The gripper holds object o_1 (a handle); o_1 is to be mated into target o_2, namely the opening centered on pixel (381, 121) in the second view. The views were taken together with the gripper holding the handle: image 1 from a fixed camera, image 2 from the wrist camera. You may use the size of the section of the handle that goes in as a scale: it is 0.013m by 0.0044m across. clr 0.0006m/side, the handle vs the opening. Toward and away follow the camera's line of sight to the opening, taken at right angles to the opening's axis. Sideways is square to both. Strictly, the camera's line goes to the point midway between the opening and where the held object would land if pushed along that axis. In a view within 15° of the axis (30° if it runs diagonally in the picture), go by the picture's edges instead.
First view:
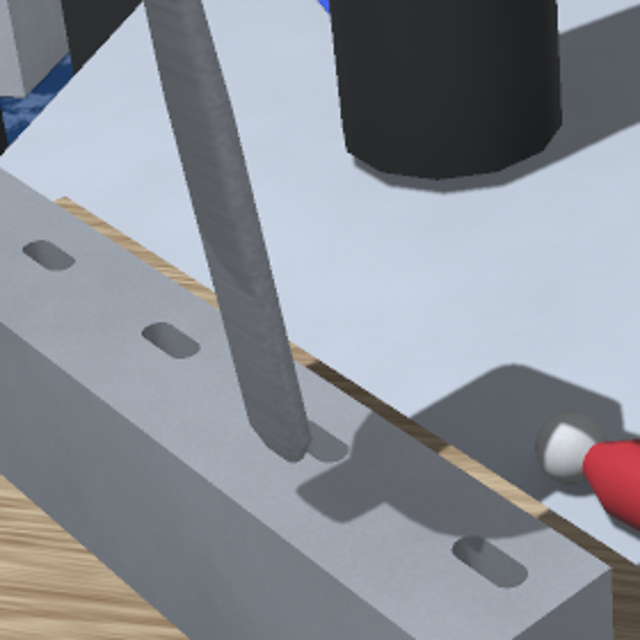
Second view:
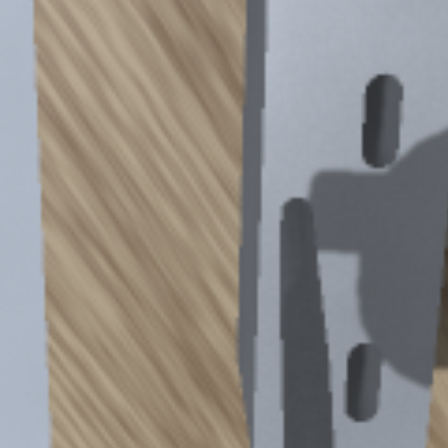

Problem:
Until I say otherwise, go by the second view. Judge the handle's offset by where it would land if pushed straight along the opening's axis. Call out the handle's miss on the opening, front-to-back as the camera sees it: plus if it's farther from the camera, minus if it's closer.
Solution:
+6 mm
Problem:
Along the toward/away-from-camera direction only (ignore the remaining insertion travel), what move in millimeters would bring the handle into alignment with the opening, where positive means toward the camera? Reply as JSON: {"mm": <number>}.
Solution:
{"mm": 6}
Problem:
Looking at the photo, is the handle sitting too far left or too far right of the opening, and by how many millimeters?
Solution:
Too far left, 18 mm
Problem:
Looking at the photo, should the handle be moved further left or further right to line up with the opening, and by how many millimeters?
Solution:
Further right, 18 mm
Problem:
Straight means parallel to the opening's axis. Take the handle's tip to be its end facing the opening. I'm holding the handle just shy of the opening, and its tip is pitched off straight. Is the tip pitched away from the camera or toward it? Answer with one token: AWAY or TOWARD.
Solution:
AWAY
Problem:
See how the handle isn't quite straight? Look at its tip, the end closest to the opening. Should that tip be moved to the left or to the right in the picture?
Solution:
Left
